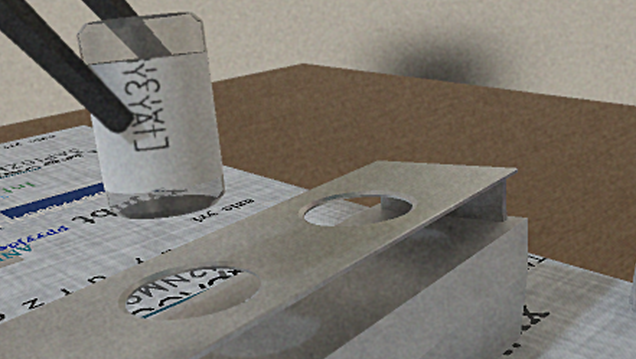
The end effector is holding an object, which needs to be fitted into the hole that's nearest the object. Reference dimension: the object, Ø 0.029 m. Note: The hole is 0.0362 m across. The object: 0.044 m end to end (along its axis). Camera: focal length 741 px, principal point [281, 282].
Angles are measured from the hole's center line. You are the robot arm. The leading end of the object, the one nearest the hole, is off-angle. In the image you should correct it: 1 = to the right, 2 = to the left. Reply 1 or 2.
1
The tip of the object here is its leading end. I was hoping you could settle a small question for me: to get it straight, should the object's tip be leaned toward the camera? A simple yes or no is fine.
No
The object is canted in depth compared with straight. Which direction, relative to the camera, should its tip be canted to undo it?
Away from the camera
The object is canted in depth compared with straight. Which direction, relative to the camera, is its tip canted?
Toward the camera
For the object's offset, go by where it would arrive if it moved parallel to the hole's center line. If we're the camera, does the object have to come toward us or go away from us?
away from us
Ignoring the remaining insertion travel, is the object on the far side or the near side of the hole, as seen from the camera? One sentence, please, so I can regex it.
It is on the near side.
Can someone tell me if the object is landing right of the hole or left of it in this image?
It's landing left of it.
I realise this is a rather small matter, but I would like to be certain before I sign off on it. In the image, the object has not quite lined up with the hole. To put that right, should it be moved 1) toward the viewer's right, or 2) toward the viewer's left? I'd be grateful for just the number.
1
